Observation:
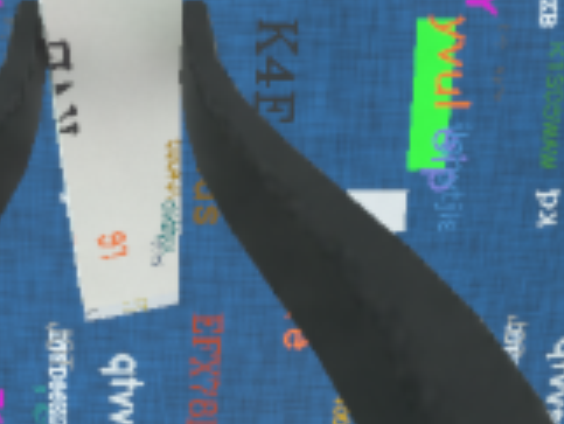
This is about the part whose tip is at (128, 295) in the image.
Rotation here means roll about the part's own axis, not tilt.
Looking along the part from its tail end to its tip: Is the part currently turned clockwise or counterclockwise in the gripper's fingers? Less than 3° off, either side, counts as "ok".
Counterclockwise
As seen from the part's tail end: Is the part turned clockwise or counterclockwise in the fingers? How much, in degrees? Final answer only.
Counterclockwise, 12°
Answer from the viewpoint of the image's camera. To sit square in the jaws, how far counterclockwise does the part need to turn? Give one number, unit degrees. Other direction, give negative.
-12
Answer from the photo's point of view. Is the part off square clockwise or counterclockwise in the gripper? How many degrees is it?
Counterclockwise, 12°
